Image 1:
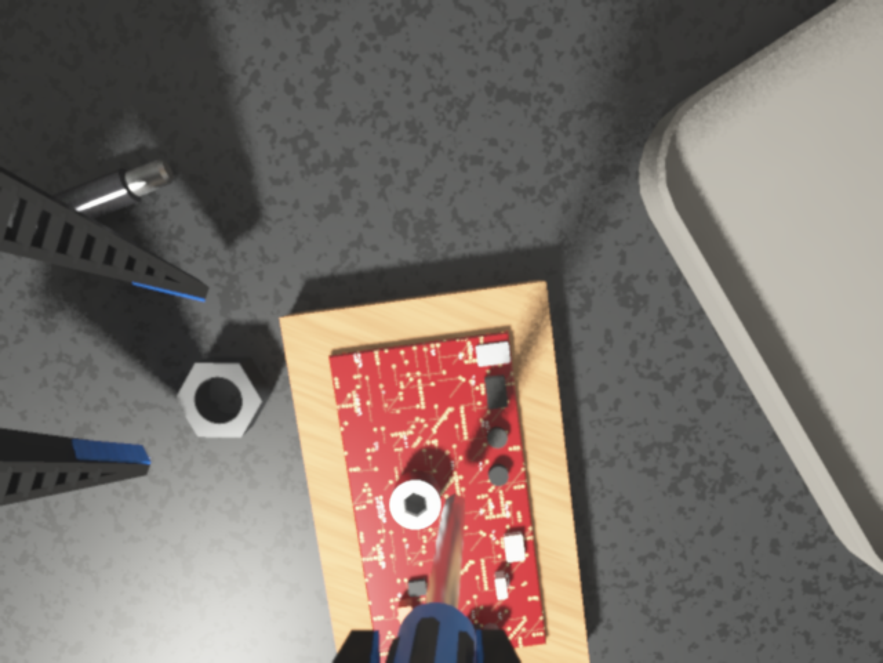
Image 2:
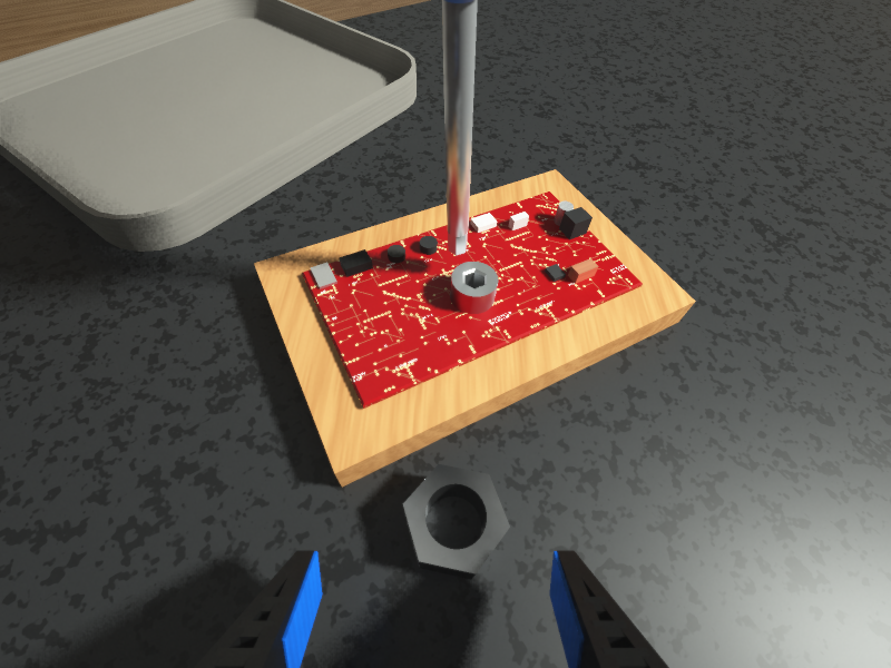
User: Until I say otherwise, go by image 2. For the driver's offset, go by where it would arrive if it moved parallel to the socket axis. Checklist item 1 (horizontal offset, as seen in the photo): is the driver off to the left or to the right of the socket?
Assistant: Left
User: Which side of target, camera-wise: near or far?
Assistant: Far.
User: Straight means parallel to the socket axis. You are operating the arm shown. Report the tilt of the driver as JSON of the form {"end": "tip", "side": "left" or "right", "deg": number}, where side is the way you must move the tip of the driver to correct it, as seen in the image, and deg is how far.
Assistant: {"end": "tip", "side": "left", "deg": 3}
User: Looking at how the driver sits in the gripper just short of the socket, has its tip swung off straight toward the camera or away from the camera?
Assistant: Its tip has swung 6° away from the camera.
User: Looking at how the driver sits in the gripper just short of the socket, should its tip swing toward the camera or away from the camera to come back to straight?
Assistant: Its tip should swing 6° toward the camera.
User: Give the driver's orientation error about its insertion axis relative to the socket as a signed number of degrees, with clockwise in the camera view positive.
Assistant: 8°
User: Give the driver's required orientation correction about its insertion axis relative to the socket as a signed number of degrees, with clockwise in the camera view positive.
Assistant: -8°
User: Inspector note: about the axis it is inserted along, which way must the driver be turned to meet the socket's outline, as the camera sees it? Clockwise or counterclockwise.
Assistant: counterclockwise
